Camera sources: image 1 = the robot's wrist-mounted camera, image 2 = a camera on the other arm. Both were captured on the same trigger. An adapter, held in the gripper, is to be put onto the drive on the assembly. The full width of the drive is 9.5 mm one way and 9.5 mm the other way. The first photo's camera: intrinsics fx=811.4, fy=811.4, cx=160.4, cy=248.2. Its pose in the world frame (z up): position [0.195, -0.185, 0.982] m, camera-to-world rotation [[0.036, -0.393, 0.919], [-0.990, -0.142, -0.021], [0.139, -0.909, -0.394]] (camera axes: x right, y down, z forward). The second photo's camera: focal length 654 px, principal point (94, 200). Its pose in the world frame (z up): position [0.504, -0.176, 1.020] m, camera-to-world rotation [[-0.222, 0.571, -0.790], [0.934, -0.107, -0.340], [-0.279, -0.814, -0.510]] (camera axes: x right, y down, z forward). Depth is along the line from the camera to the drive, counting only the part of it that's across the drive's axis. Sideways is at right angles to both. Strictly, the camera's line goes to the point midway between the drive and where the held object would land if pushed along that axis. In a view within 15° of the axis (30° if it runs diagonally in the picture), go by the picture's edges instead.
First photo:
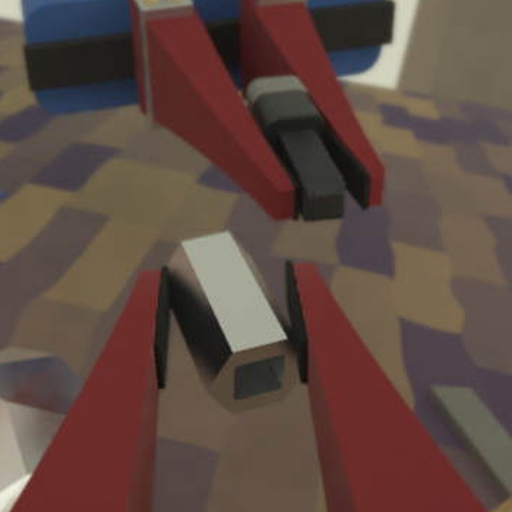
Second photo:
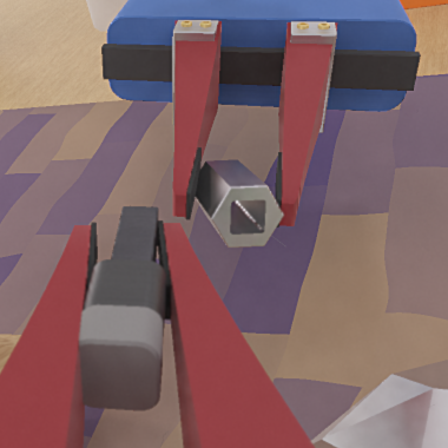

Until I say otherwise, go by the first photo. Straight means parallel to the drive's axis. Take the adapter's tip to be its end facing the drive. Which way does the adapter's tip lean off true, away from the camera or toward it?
Toward

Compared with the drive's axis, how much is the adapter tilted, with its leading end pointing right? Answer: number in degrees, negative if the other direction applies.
-8

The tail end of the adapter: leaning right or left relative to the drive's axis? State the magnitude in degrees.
right, 8°
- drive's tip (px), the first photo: (326, 206)
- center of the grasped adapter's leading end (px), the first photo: (205, 267)
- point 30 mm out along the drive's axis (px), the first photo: (363, 281)
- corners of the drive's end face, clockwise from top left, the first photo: (309, 192), (344, 189), (342, 219), (308, 223)
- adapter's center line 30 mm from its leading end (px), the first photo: (255, 370)
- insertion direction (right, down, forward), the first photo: [-0.07, -0.52, 0.85]
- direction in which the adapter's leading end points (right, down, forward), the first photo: [-0.27, -0.62, 0.73]
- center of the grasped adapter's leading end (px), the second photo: (247, 217)
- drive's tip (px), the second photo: (141, 219)
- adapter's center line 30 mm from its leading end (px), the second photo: (222, 188)
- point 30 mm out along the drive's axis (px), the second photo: (148, 173)
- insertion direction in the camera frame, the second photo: [-0.14, 0.44, -0.89]
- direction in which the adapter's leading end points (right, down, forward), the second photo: [0.05, 0.29, -0.96]
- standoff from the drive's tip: 12.2 mm
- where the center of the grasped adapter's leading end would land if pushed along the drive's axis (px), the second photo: (251, 238)
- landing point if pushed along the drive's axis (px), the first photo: (199, 238)

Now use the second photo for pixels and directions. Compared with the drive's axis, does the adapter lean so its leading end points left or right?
right
